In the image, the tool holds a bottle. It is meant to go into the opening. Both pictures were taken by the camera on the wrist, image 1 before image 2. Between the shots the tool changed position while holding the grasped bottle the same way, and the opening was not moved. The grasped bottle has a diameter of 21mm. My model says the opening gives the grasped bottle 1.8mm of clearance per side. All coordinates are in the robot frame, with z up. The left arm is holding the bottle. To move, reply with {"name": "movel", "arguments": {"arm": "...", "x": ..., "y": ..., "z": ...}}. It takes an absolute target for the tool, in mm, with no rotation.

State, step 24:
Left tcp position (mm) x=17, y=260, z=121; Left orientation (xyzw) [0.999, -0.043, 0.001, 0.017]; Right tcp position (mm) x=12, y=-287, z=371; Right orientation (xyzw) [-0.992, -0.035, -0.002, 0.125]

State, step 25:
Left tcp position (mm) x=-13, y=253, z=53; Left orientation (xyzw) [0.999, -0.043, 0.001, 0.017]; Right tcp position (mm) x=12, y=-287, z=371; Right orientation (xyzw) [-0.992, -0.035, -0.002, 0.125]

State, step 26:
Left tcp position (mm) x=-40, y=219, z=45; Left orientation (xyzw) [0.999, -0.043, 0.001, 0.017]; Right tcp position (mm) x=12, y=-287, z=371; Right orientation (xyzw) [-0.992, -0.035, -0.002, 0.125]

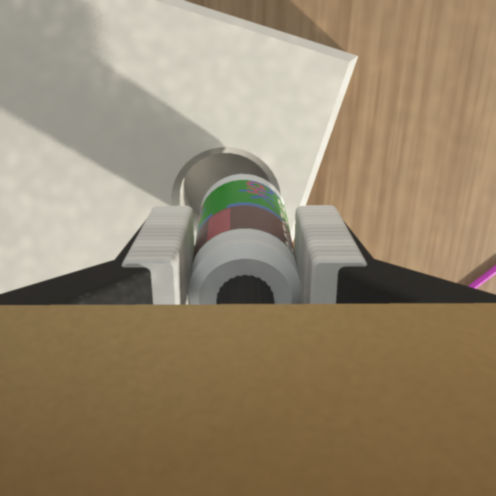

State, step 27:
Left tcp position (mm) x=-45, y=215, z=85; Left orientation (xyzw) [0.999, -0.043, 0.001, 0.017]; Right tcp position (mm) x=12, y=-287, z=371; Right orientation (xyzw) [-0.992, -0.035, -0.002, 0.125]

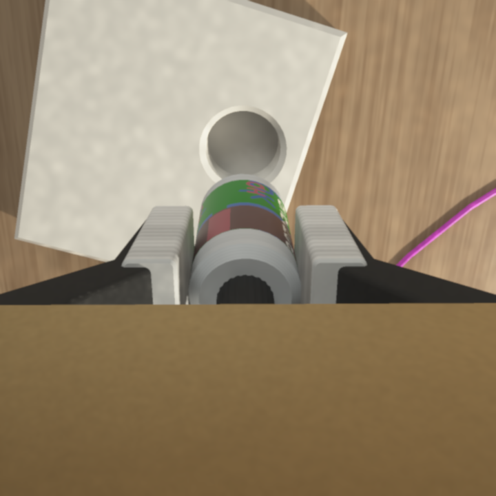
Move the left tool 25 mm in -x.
{"name": "movel", "arguments": {"arm": "left", "x": -70, "y": 215, "z": 85}}
